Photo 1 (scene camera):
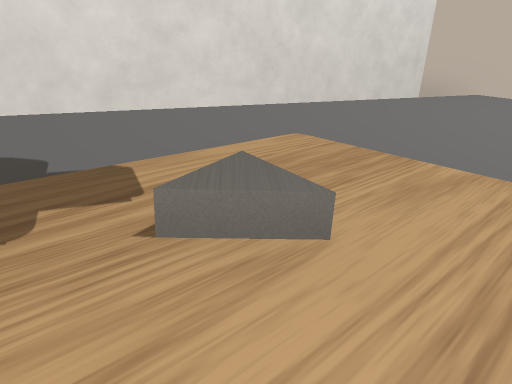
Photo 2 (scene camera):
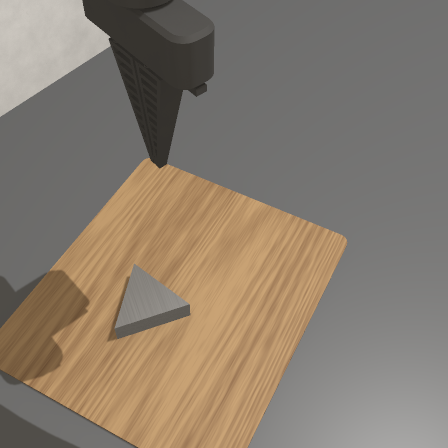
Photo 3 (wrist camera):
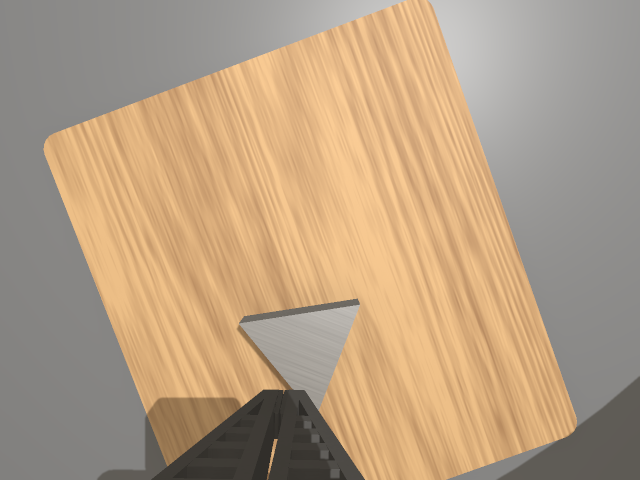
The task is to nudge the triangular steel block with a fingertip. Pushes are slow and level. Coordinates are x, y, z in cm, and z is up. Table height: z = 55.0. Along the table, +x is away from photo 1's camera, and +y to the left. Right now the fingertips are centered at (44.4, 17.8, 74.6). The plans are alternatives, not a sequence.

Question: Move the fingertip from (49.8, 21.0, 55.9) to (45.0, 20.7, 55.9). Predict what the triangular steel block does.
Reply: It slides along with almost no turn.

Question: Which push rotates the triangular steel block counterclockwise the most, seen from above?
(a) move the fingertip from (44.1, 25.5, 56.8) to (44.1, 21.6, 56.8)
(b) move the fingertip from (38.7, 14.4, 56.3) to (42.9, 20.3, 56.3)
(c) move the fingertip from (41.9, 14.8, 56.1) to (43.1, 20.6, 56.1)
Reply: (b)

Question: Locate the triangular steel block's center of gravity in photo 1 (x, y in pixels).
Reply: (243, 196)

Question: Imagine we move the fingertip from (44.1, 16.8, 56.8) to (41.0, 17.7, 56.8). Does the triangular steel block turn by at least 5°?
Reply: Yes.

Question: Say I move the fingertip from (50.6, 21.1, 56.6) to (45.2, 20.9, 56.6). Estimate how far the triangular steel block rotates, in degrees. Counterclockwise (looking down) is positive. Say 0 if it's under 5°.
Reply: 0
